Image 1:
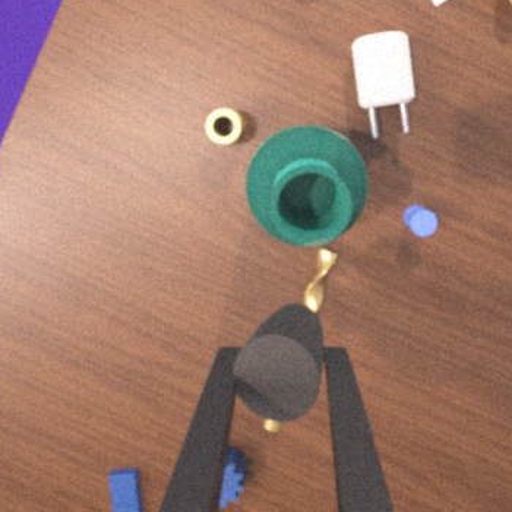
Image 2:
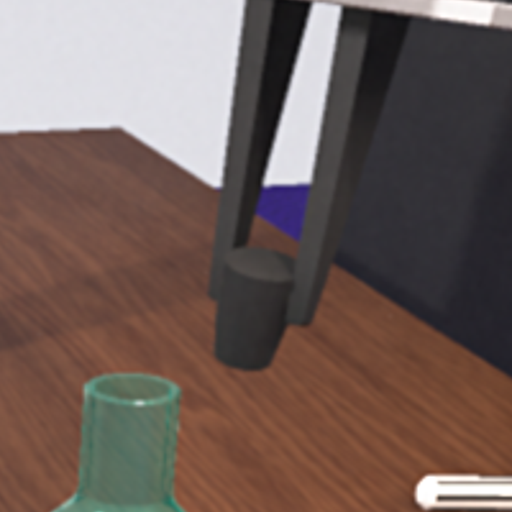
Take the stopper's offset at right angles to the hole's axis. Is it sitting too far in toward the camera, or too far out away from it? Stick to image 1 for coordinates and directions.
Too far out away from it
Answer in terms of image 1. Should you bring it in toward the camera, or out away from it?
In toward the camera
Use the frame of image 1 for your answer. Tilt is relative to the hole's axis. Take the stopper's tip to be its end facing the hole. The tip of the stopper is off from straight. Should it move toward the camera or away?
toward
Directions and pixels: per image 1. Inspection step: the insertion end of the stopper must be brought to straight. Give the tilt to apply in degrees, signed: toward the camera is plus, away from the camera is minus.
2°
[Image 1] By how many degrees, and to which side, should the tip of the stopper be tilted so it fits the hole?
10° to the left
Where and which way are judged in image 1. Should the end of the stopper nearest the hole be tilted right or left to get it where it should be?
left
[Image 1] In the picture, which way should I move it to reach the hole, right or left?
right
